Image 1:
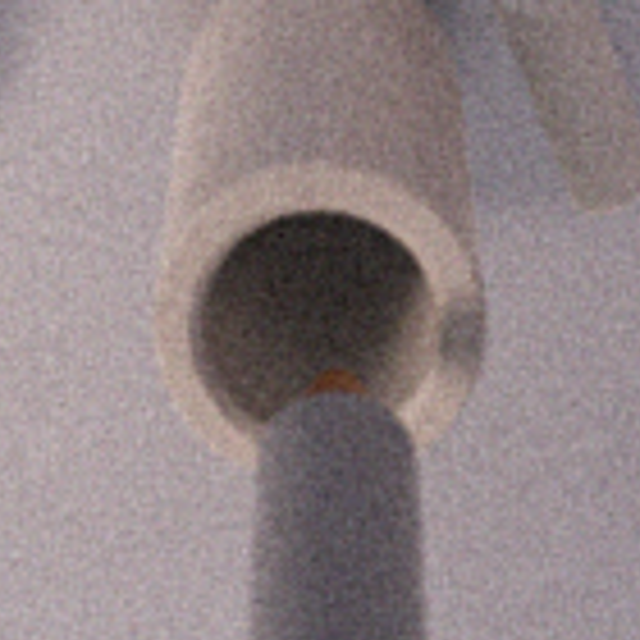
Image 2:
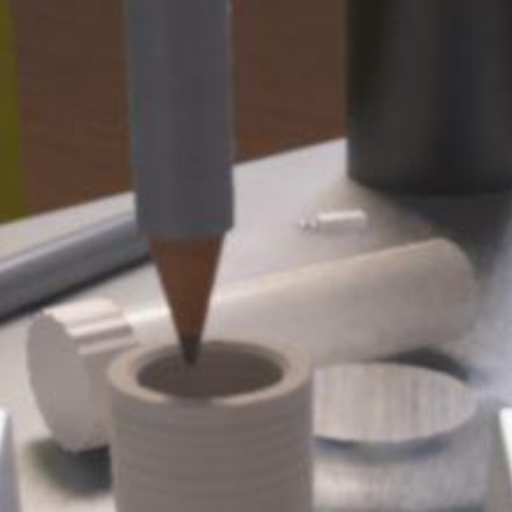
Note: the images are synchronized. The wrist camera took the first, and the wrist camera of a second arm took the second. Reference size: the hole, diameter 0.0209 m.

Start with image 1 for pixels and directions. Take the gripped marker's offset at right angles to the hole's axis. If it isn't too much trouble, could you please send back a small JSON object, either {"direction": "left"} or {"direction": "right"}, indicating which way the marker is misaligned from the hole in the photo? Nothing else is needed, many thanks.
{"direction": "right"}
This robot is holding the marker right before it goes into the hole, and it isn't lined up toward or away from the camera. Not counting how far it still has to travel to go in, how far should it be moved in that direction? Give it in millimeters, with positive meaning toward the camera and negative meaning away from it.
+2.4 mm
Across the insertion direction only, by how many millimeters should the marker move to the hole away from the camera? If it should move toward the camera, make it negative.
-2.4 mm
